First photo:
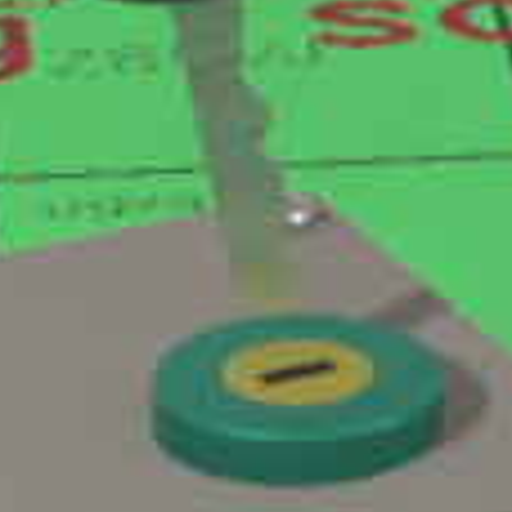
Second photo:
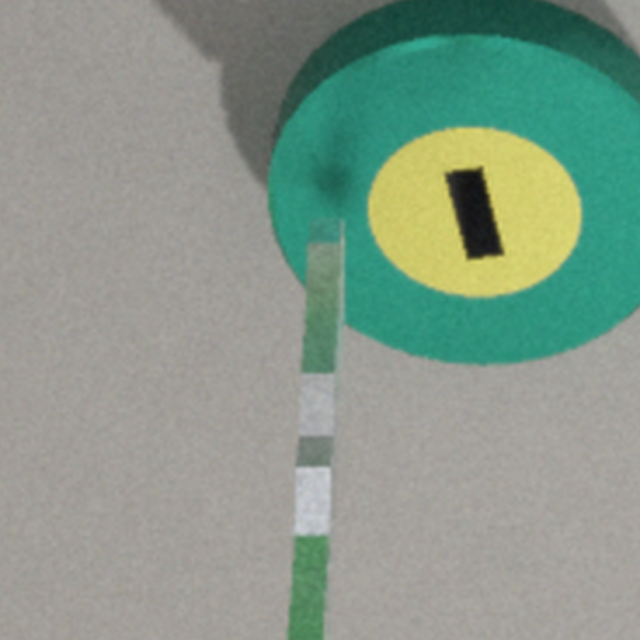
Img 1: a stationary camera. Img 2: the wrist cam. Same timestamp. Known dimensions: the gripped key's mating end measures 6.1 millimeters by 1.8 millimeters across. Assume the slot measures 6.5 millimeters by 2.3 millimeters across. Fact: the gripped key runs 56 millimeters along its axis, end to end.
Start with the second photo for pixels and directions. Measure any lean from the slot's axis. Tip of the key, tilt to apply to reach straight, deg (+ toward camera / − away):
-11.7°
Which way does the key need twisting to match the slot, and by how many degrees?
Counterclockwise, 12.3°
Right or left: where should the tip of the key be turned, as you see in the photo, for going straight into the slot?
right
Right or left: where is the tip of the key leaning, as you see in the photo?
left
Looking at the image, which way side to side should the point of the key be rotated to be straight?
Right
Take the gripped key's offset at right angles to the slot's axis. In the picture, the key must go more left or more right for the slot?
More right
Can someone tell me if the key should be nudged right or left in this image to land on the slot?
It should be nudged right.
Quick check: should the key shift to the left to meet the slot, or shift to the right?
It should shift to the right.
